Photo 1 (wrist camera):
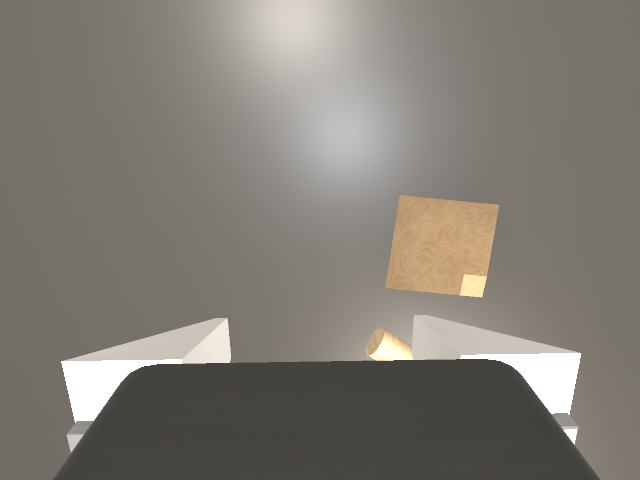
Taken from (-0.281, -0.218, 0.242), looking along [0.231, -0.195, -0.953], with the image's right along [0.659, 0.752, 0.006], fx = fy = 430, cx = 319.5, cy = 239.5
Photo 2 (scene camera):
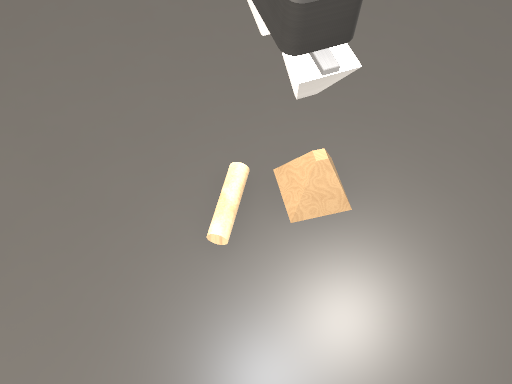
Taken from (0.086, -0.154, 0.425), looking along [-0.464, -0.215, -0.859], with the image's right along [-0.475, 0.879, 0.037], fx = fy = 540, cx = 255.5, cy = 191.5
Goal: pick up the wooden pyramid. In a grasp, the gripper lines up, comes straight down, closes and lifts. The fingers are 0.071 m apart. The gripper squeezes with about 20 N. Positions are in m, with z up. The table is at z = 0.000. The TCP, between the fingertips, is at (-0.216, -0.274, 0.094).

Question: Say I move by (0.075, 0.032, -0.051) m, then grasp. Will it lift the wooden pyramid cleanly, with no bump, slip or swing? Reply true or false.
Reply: false

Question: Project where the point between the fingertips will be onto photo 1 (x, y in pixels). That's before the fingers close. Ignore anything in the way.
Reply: (459, 345)

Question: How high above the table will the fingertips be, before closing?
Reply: 0.044 m

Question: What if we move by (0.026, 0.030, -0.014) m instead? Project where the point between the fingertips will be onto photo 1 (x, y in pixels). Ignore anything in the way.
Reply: (415, 318)

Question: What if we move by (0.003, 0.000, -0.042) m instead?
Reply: (324, 294)

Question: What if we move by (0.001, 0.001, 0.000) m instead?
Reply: (325, 335)

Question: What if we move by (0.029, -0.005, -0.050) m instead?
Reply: (349, 328)

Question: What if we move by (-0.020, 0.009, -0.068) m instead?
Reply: (307, 234)

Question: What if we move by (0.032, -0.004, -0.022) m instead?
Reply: (360, 362)

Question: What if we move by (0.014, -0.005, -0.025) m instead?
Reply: (333, 335)

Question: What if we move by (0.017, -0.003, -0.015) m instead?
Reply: (341, 348)
